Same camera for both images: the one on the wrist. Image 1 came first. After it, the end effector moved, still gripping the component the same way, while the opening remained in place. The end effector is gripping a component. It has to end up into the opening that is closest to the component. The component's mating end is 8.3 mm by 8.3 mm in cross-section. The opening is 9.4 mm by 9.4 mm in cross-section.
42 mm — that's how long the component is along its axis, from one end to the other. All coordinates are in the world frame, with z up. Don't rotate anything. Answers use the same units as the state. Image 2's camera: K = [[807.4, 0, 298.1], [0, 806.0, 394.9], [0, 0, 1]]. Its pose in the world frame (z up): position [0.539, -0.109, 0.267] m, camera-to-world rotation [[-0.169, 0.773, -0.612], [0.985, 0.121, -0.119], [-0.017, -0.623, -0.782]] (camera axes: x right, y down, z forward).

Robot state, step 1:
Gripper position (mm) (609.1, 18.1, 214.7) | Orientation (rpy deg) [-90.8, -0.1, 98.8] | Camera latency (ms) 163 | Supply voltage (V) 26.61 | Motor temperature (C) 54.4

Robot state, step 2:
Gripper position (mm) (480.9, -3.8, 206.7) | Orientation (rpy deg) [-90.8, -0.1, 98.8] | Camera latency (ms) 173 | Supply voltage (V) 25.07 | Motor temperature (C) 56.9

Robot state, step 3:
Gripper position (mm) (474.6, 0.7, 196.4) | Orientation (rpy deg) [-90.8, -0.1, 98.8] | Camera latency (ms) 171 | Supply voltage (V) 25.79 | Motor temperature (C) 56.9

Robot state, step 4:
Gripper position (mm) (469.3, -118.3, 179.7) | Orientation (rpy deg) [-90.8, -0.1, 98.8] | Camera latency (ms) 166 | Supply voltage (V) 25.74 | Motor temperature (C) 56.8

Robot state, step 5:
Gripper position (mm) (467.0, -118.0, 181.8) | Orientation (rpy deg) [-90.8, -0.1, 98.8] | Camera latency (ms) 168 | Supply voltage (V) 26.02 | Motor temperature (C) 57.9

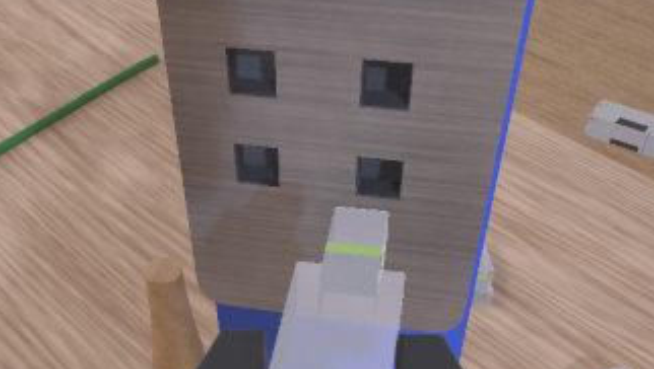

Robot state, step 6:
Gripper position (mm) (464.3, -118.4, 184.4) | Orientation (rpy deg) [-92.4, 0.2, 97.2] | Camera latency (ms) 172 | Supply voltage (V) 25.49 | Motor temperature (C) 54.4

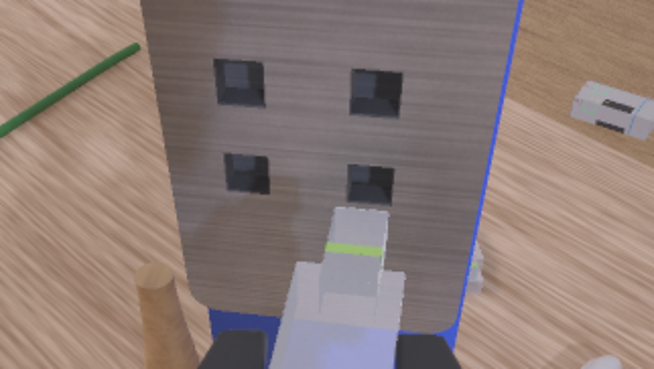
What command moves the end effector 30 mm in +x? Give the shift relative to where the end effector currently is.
(30.0, 0.0, 0.0)

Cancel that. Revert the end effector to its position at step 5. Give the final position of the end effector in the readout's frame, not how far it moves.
(467.0, -118.0, 181.8)

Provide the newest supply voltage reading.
25.49 V

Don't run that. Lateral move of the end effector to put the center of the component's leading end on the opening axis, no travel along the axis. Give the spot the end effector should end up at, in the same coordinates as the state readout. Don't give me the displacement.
(464.3, -120.9, 180.3)
